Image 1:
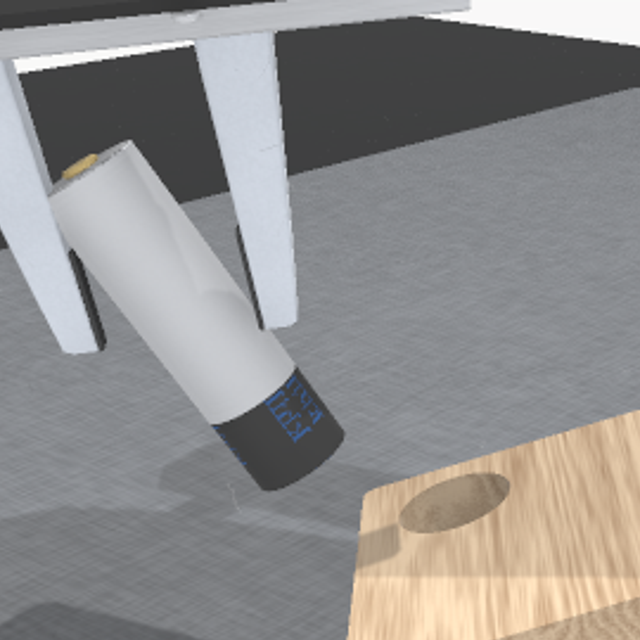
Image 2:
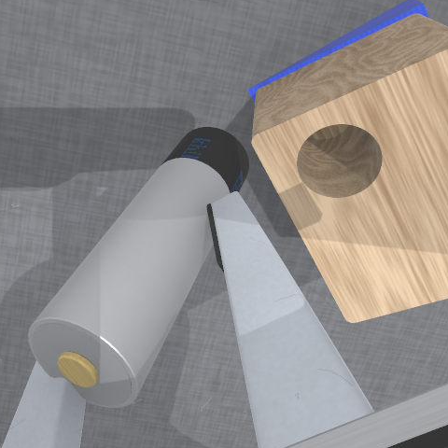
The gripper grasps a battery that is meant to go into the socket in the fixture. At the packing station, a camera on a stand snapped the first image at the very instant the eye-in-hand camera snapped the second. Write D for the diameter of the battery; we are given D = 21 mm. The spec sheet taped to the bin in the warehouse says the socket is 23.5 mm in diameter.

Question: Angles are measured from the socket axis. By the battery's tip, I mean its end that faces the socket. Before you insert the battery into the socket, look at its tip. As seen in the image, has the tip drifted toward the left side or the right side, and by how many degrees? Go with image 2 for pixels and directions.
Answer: The right side, 13 degrees
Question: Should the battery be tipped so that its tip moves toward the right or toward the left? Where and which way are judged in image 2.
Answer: Its tip should move toward the left.
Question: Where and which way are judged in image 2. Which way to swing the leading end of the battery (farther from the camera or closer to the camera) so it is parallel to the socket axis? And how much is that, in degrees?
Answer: 5° farther
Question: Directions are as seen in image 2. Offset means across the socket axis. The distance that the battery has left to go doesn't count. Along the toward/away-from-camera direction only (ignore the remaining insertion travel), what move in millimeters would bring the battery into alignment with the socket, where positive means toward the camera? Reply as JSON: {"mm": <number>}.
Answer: {"mm": -7}
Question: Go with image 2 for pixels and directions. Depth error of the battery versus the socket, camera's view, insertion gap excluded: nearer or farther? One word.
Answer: nearer
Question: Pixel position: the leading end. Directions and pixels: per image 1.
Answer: [303, 460]
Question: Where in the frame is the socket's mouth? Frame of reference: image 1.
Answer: [454, 502]
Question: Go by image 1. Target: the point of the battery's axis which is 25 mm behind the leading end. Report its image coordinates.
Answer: [230, 364]
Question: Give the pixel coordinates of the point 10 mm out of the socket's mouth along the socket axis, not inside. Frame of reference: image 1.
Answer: [438, 458]
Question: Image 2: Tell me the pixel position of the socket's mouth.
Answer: [338, 162]
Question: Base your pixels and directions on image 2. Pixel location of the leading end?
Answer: [213, 159]
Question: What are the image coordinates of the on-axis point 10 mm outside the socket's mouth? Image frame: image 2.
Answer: [343, 177]
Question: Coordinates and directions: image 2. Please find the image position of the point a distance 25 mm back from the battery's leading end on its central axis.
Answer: [180, 210]
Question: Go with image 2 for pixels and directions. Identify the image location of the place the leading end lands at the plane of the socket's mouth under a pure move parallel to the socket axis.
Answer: [216, 146]
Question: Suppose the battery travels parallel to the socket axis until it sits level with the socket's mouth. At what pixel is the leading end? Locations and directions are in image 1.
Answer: [321, 501]
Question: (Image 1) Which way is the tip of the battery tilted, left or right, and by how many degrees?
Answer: Right, 13 degrees
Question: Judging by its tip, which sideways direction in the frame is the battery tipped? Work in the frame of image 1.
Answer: Right
